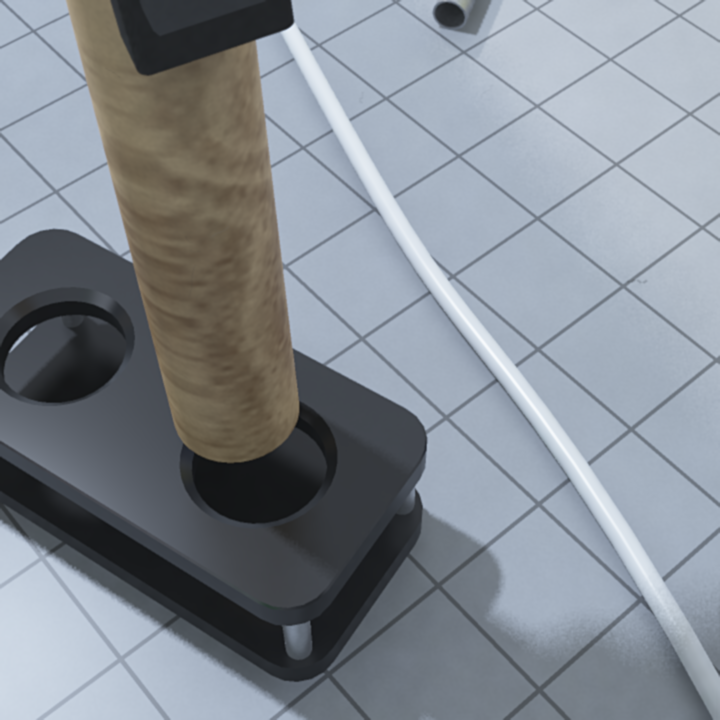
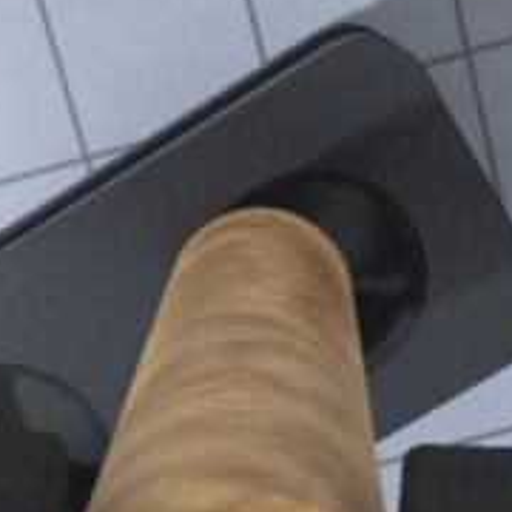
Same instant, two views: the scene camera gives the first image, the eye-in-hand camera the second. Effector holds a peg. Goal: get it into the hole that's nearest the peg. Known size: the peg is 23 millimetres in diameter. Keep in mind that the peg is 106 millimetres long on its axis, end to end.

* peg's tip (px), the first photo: [236, 410]
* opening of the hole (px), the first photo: [258, 458]
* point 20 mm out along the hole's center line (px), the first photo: [250, 397]
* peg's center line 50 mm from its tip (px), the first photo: [200, 214]
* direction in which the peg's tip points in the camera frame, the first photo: [0.03, 0.62, 0.78]
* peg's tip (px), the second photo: [260, 299]
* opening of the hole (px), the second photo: [315, 281]
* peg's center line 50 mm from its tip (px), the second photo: [249, 410]
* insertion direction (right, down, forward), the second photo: [-0.01, -0.31, 0.95]
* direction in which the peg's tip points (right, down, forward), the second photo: [0.04, -0.31, 0.95]
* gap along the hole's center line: 6.5 mm
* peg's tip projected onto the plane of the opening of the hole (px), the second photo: [258, 288]
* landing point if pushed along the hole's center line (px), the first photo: [239, 429]
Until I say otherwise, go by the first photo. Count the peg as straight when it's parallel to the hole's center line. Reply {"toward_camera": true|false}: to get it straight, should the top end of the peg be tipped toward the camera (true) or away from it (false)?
{"toward_camera": true}
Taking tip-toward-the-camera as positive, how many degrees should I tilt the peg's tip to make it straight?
-3 degrees
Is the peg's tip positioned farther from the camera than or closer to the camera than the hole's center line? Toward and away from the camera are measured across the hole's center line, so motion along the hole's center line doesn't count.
farther
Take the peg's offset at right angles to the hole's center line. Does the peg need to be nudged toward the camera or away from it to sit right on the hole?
Toward it
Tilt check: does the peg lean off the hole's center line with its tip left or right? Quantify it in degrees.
right, 1°
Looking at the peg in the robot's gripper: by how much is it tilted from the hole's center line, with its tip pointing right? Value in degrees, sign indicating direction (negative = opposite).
1
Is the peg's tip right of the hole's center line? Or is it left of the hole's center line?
left
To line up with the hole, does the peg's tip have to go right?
yes
